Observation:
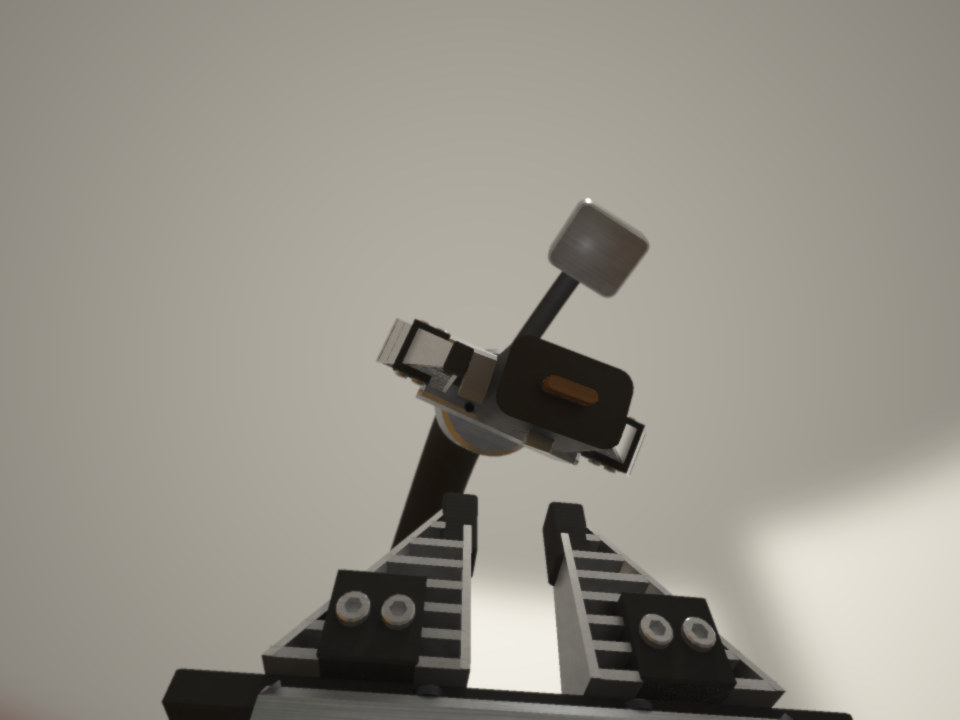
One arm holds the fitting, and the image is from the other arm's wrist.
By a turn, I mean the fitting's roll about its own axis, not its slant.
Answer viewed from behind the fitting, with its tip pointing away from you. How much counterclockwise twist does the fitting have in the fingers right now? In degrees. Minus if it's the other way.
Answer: -5
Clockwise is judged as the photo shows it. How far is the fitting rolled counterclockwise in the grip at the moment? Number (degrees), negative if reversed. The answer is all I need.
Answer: 5
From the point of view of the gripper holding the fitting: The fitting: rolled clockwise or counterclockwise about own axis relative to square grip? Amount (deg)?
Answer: clockwise, 5°
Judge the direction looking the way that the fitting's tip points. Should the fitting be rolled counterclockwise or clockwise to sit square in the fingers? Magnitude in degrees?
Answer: counterclockwise, 5°
